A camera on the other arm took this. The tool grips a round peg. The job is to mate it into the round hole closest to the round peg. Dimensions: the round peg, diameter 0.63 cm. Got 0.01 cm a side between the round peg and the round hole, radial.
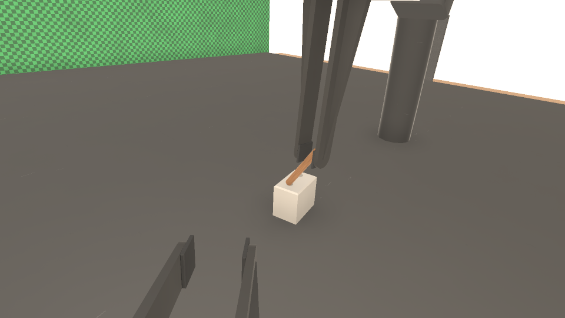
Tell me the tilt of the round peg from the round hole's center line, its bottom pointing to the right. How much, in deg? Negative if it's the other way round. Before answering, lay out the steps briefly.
Bottom at [288, 182]
30 mm back along its center line: [304, 165]
If it were straight, that would be at [290, 153]
The difference has a component of 14.6 px to the right
At about 1.15 px/mm, that's 14.6 / 1.15 = 12.7 mm
Its tail end leans asin(12.7 / 30) = 25° that way, so its bottom points to the left
Answer: -25
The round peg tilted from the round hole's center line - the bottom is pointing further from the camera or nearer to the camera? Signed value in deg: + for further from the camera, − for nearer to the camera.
+24
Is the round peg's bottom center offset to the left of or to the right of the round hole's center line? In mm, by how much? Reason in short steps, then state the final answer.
Bottom at [288, 182], round hole at [289, 183]
Gap along the axis ≈ 2.4 mm
Pushed straight in, it lands at [288, 184]
Its miss has a component of 1.1 px to the left
Scale that way ≈ 1.07 px/mm
Offset = 1.1 / 1.07 = 1.0 mm
Answer: left, 1.0 mm
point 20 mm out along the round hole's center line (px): [290, 164]
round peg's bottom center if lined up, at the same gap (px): [289, 181]
